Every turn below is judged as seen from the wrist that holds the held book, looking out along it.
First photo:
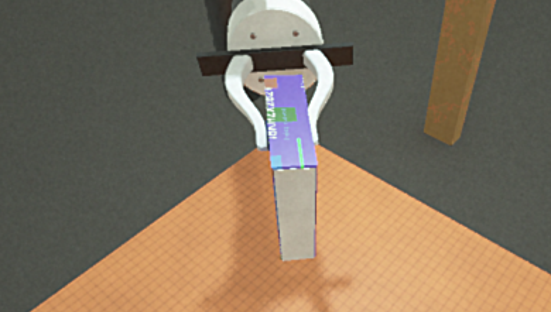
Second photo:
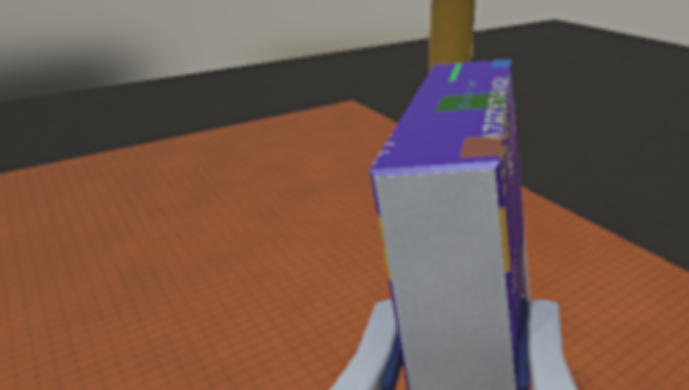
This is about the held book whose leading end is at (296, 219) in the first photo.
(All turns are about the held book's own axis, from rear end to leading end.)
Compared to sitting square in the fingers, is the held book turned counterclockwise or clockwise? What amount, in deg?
Counterclockwise, 4°
